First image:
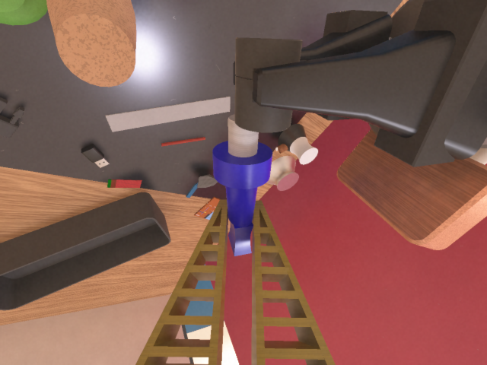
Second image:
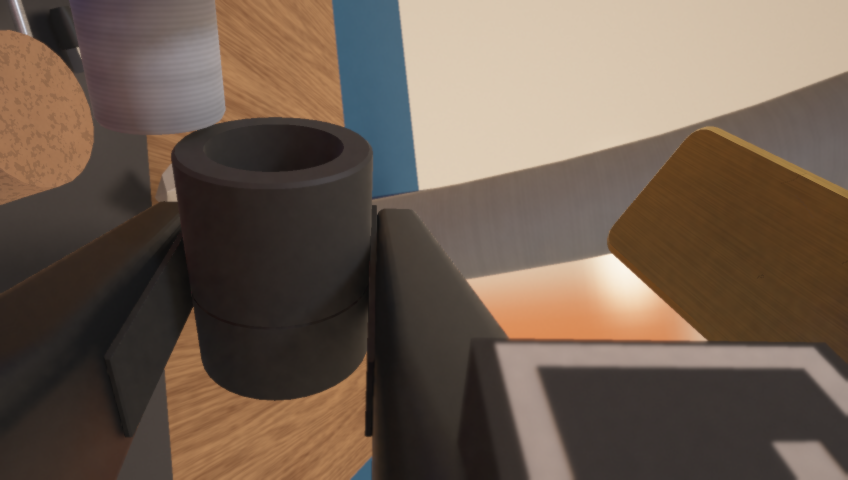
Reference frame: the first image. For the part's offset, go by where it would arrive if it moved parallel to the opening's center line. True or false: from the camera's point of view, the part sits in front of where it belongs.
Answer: False
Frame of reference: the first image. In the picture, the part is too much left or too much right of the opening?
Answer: Too much left
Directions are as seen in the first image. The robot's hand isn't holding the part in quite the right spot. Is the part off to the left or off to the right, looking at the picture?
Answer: It's off to the left.
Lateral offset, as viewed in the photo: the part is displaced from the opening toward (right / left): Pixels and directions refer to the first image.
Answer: Left
